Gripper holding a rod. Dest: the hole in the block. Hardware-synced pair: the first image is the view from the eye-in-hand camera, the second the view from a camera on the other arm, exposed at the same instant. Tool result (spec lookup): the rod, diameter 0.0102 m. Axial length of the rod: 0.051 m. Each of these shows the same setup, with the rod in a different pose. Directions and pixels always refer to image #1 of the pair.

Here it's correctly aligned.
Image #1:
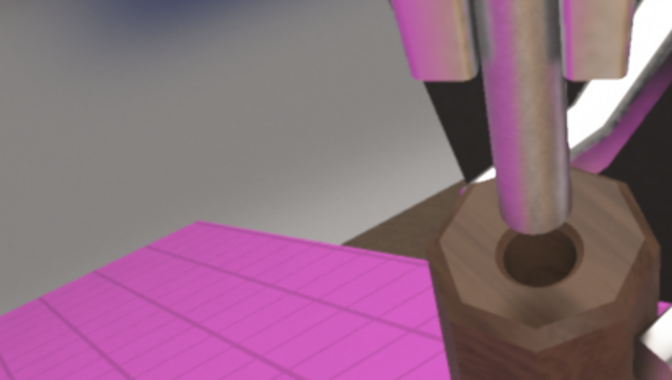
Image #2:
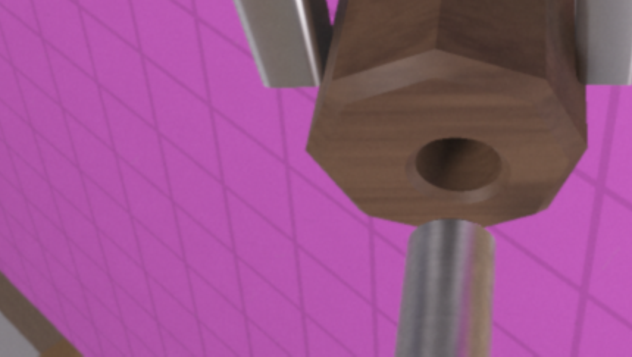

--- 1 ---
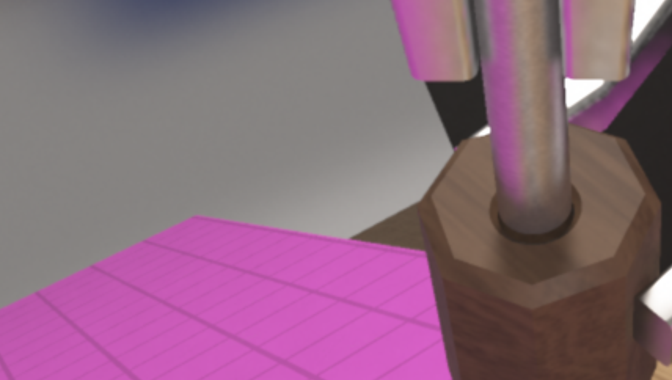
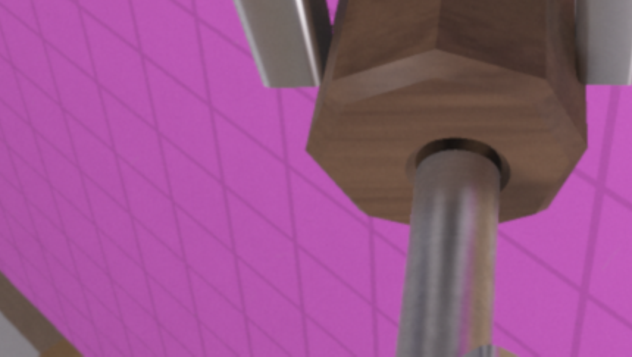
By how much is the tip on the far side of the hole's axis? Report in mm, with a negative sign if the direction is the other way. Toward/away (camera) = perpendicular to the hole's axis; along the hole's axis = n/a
-0.1
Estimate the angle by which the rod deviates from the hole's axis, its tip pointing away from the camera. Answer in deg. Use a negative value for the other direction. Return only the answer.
0
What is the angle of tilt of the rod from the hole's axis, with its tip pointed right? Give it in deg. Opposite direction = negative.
0
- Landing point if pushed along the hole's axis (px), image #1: (535, 208)
